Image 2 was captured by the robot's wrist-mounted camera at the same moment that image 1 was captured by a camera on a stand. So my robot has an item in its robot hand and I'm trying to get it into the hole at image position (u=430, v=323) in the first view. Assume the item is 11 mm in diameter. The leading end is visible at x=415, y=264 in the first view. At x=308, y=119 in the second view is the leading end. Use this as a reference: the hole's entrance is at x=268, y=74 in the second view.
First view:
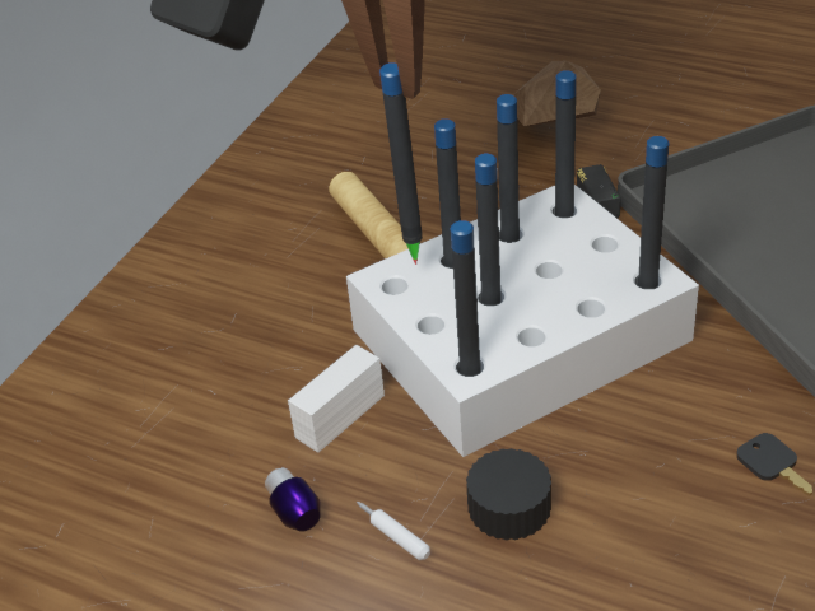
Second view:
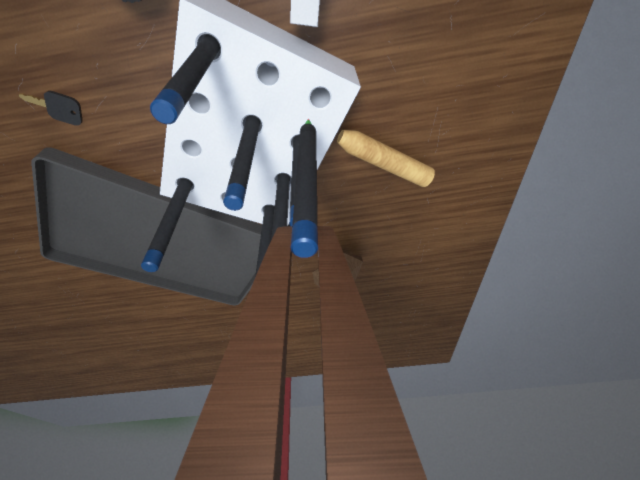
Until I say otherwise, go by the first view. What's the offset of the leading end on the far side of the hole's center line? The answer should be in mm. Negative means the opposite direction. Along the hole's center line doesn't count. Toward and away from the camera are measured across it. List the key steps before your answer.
The first view: leading end at x=415, y=264, hole at x=430, y=323
The second view: leading end at x=308, y=119, hole at x=268, y=74
Let g be the gap along the axis, d the offset away from the first view's camera, and s the offset to the right in the first view
s ≈ -5.4 mm
In the first view it looks 33.7 mm out along the axis: 0.73 g + 0.68 d = 33.7
In the second view it looks 33.8 mm across the axis (right is positive): 0.84 d - 0.54 s = 33.8
Solving: g = 11.9 mm, d = 36.8 mm
Answer: 36.8

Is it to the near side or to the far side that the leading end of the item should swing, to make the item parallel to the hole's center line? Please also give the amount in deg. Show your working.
Leading end at x=415, y=264
50 mm back along its center line: x=407, y=196
If it were straight, that would be at x=409, y=192
The difference has a component of 3.7 px to the near side
At about 1.14 px/mm, that's 3.7 / 1.14 = 3.2 mm
Its rear end leans asin(3.2 / 50) = 4° that way, so its leading end points to the far side
Answer: near side, 4 degrees

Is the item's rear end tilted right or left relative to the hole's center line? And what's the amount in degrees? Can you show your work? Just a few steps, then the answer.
Leading end at x=415, y=264
50 mm back along its center line: x=407, y=196
If it were straight, that would be at x=409, y=192
The difference has a component of 2.4 px left
At about 1.89 px/mm, that's 2.4 / 1.89 = 1.3 mm
Its rear end leans asin(1.3 / 50) = 1° that way, so its leading end points right
Answer: left, 1 degree
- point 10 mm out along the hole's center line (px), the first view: x=429, y=310
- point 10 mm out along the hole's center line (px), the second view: x=266, y=80
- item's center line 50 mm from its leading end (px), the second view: x=307, y=152
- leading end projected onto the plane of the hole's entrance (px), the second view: x=308, y=111
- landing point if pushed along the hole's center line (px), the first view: x=417, y=280
